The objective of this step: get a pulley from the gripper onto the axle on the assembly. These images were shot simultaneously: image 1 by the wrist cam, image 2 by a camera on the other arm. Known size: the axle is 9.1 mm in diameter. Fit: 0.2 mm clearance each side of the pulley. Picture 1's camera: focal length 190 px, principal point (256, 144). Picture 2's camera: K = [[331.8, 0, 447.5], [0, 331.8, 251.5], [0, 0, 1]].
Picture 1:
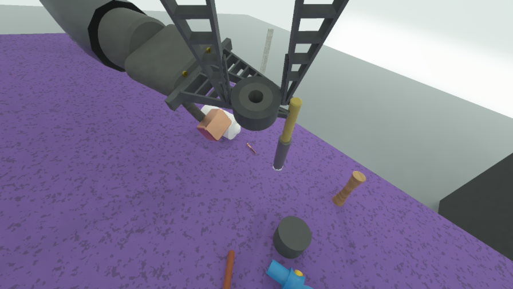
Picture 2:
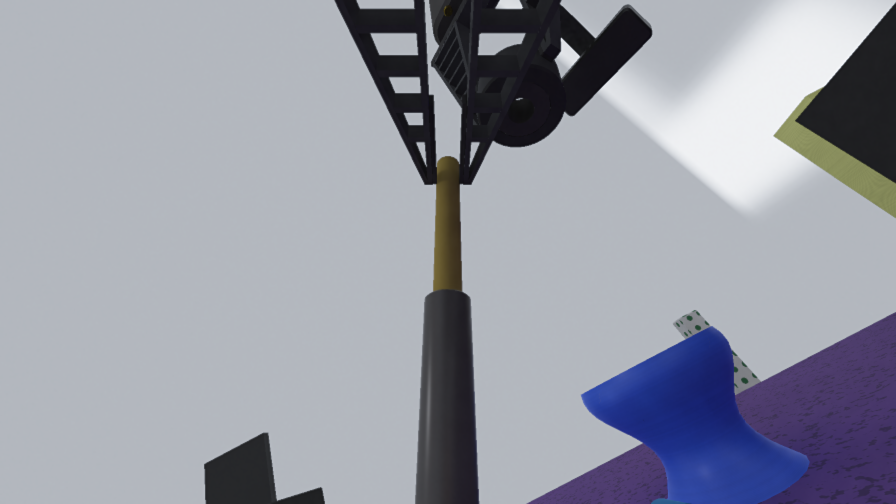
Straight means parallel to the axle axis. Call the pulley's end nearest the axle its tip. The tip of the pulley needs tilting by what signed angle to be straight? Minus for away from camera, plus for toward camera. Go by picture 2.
-4.4°

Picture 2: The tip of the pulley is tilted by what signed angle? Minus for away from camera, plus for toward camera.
+4.4°

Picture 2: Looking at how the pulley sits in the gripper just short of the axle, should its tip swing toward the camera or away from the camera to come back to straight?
Its tip should swing 4.4° away from the camera.

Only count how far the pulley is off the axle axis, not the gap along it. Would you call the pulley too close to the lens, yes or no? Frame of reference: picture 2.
Yes

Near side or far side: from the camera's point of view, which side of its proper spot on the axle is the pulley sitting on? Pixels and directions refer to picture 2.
Near side

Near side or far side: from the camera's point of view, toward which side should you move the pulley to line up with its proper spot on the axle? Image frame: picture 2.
Far side

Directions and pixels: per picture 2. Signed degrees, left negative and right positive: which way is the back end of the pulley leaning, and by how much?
+3.3°

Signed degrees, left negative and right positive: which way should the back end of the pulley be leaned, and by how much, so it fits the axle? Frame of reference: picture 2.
-3.3°

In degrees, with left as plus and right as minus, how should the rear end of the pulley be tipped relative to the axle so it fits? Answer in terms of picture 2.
+3.3°

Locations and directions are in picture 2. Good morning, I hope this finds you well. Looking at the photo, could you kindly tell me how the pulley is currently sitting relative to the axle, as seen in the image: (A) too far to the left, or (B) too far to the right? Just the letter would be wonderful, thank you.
B

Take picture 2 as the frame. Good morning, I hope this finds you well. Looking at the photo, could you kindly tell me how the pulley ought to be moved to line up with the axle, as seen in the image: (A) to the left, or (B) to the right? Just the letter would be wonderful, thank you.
A

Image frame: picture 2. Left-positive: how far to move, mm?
29 mm
